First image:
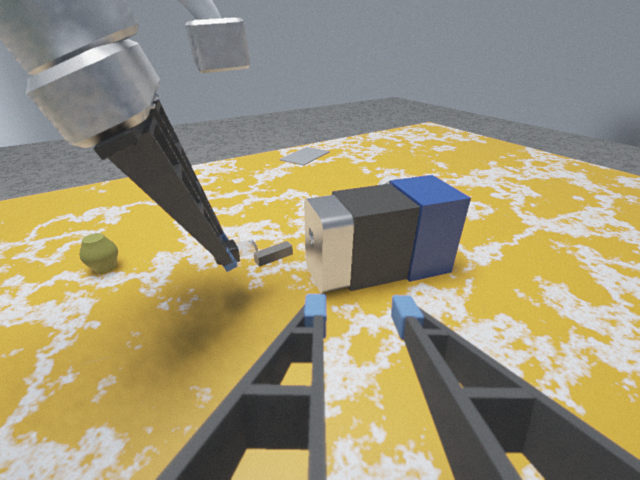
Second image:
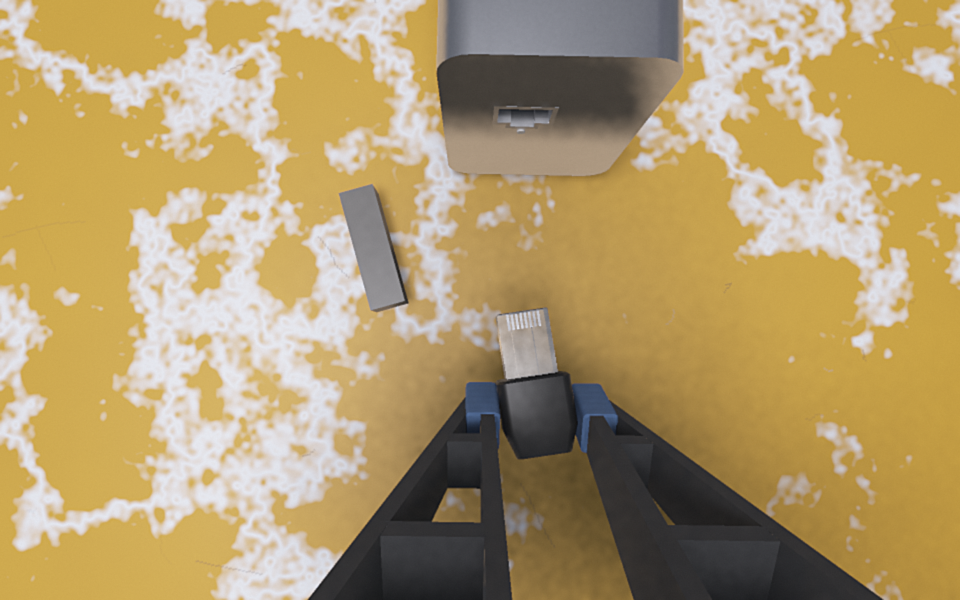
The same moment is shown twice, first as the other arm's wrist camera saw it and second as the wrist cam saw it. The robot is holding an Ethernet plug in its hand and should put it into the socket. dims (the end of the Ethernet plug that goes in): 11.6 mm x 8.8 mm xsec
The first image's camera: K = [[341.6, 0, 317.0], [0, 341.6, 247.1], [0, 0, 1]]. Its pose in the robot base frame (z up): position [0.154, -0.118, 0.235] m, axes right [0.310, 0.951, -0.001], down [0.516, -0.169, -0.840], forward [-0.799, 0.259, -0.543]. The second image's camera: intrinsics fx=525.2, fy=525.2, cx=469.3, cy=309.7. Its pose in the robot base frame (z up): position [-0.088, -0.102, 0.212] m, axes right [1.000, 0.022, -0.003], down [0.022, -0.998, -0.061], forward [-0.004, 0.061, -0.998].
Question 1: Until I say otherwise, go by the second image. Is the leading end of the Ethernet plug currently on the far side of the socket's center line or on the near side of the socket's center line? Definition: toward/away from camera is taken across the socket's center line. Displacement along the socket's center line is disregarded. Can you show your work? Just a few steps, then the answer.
The second image: tip at [520, 312], socket at [524, 116]
The first image: tip at [255, 245], socket at [311, 234]
Let g be the gap along the axis, d the offset away from the second image's camera, and s the offset to the right in the second image
s ≈ -0.1 mm
In the second image it looks 42.8 mm out along the axis: 0.91 g + 0.4 d = 42.8
In the first image it looks 1.6 mm across the axis (down is positive): 0.9 d + 0.45 s = 1.6
Solving: g = 46.2 mm, d = 1.8 mm
Final answer: Far side
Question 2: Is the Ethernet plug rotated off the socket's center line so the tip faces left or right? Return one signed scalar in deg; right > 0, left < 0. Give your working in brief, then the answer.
Tip at [520, 312]
30 mm back along its center line: [540, 441]
If it were straight, that would be at [518, 442]
The difference has a component of 22.3 px right
At about 4.4 px/mm, that's 22.3 / 4.4 = 5.1 mm
Its rear end leans asin(5.1 / 30) = 10° that way, so its tip points left
Final answer: -10
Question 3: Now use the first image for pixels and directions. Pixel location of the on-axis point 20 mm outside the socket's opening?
[287, 238]
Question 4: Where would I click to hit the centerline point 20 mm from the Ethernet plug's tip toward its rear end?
[230, 251]
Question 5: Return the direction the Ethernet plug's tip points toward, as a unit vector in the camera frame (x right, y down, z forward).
[0.89, -0.23, 0.40]
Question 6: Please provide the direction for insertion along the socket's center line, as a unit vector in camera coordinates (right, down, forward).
[0.95, -0.17, 0.26]
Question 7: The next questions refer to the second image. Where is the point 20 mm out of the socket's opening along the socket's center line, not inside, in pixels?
[522, 200]
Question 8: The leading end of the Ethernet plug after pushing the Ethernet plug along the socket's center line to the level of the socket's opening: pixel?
[523, 119]
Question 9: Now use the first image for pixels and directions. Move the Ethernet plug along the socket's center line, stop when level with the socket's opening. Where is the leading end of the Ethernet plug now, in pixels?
[311, 236]
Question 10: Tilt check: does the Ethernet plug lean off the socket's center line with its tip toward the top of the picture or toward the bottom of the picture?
Up
